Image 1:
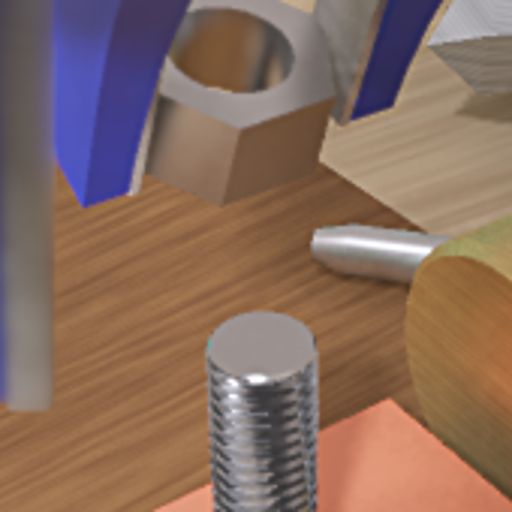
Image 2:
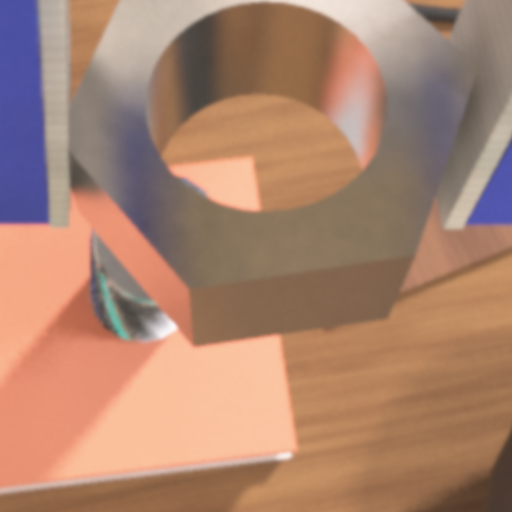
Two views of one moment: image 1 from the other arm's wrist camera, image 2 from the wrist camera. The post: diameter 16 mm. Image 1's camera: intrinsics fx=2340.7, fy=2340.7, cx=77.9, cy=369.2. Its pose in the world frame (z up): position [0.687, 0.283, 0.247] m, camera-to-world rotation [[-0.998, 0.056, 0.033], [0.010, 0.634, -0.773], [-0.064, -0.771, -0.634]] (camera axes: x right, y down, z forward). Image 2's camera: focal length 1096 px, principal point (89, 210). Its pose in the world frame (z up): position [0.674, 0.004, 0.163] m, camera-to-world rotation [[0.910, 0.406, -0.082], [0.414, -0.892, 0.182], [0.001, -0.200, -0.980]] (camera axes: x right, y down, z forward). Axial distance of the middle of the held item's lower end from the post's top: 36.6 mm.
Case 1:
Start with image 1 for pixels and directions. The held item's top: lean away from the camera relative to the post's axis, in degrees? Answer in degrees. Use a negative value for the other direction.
-8
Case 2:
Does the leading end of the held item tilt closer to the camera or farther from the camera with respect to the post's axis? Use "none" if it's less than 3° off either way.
farther
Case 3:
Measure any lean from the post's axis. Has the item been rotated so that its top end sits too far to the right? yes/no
yes
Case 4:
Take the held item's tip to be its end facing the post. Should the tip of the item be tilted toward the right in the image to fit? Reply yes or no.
yes
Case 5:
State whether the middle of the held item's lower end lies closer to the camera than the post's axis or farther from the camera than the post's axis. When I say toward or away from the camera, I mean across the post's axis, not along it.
closer
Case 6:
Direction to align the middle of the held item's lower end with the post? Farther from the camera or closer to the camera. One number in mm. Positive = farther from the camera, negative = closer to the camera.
+1
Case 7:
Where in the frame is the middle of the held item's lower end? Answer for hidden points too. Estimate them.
(211, 129)
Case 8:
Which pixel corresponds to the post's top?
(261, 343)
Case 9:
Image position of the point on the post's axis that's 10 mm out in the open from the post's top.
(260, 286)
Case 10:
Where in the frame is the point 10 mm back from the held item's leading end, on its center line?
(224, 71)
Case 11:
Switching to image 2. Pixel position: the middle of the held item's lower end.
(258, 184)
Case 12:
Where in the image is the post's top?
(159, 238)
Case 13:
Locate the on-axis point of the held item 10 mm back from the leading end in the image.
(263, 125)
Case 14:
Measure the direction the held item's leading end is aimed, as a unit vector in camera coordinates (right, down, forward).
[0.11, 0.40, 0.91]
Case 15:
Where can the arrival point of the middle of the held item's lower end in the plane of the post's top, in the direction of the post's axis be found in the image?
(209, 256)
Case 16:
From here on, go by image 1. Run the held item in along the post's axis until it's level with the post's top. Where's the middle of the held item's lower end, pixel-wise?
(218, 348)
